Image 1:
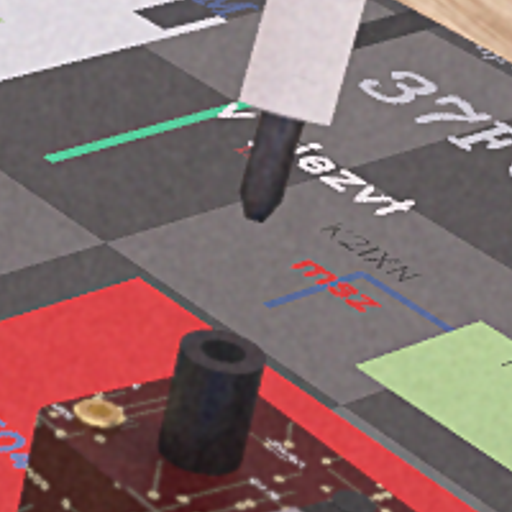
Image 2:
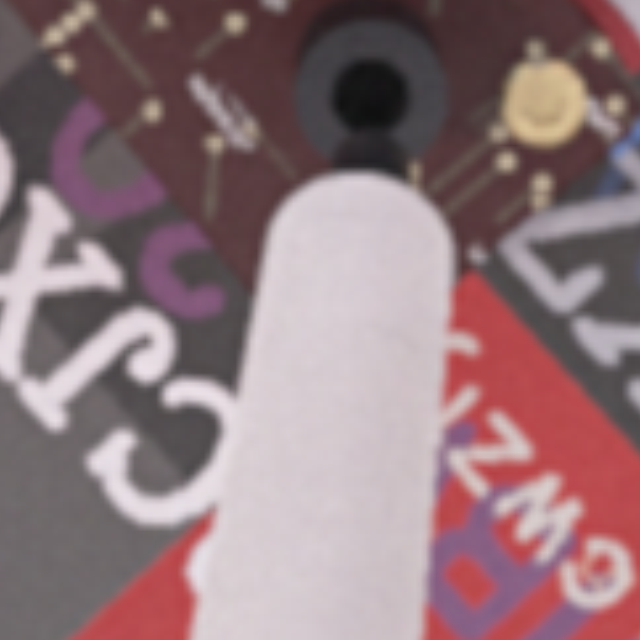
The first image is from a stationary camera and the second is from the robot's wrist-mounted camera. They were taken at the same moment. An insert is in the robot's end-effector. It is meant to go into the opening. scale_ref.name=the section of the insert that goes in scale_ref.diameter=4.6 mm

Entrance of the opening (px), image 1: [223, 351]
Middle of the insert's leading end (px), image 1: [253, 220]
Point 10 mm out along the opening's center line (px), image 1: [242, 269]
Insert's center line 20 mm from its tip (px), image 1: [305, 35]
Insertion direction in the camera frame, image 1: [-0.14, 0.90, 0.42]
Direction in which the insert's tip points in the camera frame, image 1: [-0.25, 0.96, 0.11]
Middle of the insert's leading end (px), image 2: [375, 144]
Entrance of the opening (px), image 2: [370, 97]
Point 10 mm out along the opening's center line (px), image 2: [373, 126]
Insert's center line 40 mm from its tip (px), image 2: [312, 600]
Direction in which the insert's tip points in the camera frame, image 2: [0.11, -0.33, 0.94]
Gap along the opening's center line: 15.9 mm
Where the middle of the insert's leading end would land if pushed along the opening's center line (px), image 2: [370, 96]
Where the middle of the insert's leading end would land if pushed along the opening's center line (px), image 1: [223, 351]

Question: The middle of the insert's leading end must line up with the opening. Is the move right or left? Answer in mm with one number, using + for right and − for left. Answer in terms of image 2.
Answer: 0.0

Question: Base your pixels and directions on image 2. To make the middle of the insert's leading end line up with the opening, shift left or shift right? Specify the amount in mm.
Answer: 0.0 mm

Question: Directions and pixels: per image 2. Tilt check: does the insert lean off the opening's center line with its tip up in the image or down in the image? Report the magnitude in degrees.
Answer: Up, 19°

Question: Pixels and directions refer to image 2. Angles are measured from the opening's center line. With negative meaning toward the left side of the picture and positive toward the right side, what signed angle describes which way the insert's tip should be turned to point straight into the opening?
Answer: -5°

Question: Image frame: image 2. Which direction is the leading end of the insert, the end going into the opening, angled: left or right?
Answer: right
